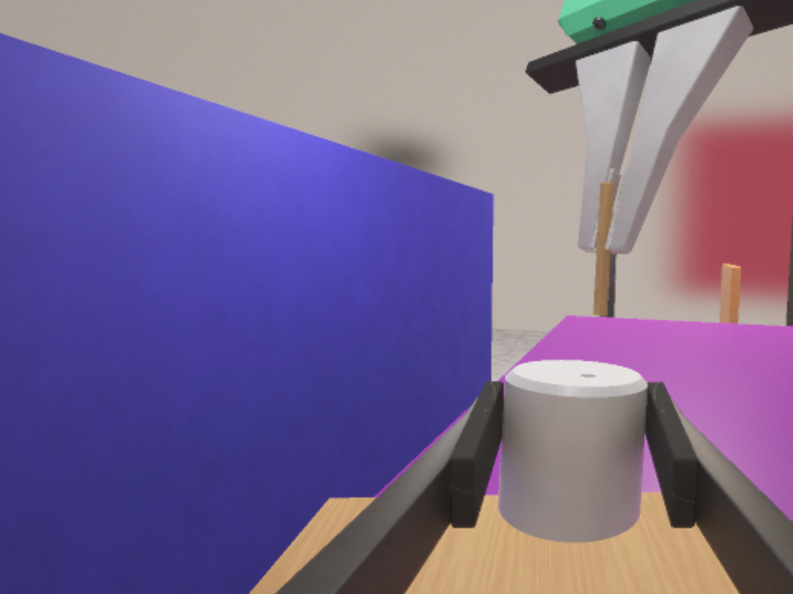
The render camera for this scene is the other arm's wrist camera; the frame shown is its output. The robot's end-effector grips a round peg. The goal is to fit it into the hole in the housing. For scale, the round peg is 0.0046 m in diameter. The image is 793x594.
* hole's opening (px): (588, 375)
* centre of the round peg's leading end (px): (600, 315)
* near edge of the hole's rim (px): (588, 377)
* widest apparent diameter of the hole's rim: 16 px
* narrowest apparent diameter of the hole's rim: 3 px
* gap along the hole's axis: 18.6 mm
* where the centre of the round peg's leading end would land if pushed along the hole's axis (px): (596, 373)

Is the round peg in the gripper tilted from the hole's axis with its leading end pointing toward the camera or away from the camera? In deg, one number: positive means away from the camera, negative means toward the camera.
2

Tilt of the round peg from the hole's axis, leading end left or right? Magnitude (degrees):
0°

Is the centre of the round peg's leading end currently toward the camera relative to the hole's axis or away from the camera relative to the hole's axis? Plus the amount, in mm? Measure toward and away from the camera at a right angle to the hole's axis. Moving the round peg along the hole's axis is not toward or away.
Unclear from this view: somewhere between 2.0 mm away and 12.0 mm away. I'd look again from closer, or from another side.

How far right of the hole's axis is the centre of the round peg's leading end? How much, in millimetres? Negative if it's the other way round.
2.7

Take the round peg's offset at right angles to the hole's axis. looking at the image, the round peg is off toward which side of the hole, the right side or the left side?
the right side
